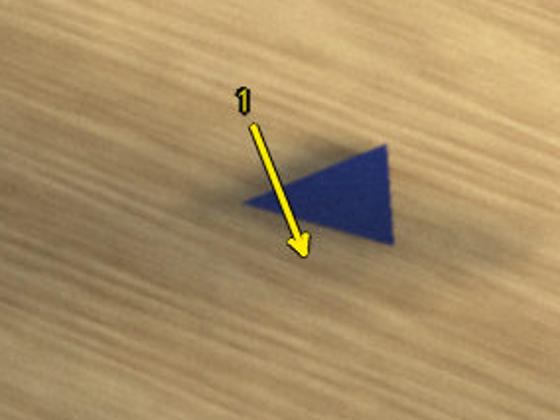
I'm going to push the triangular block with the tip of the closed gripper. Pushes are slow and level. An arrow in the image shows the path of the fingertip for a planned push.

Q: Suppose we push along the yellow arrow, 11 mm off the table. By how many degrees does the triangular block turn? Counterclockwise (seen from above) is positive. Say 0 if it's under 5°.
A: 56
